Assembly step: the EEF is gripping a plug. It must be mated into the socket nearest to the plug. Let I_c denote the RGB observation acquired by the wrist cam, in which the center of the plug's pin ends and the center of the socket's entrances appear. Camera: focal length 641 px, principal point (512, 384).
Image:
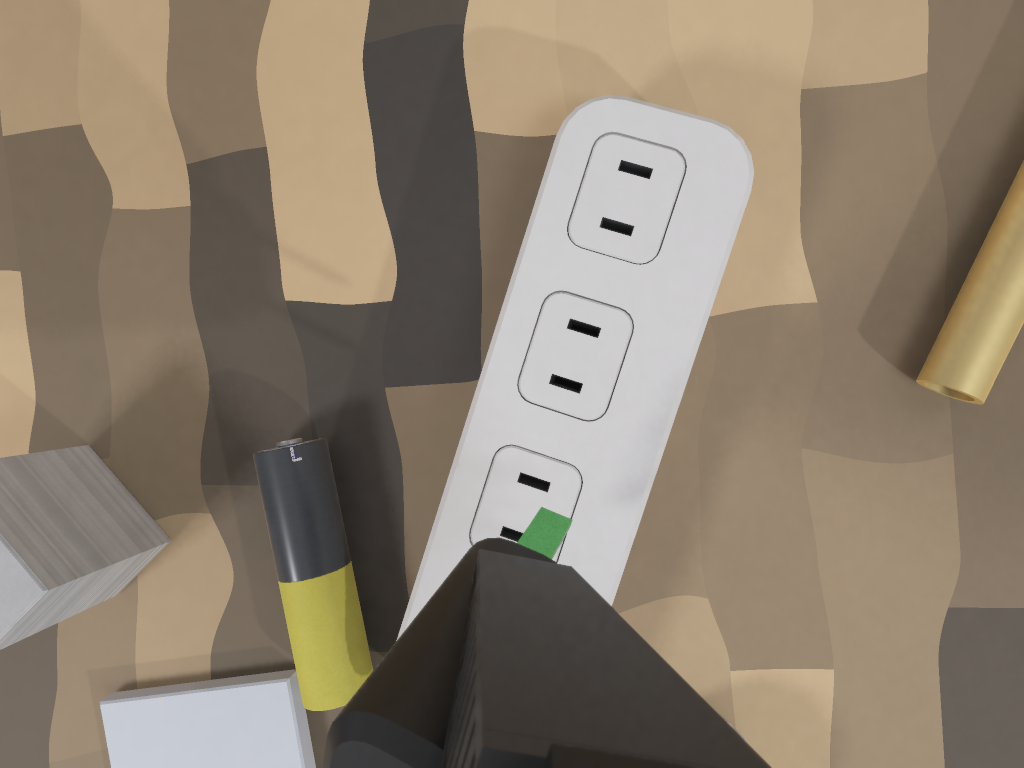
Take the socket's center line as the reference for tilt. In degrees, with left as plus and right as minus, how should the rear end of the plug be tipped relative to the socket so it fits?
-13.7°
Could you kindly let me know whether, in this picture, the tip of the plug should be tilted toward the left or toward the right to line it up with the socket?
The tip should be tilted toward the left.
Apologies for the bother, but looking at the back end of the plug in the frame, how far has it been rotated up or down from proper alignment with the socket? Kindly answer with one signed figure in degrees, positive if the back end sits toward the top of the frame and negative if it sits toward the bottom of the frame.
-15.9°
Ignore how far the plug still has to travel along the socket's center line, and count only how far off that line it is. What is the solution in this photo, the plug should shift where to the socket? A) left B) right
A
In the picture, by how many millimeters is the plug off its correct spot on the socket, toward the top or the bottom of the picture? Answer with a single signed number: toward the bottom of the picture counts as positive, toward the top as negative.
+2.1 mm
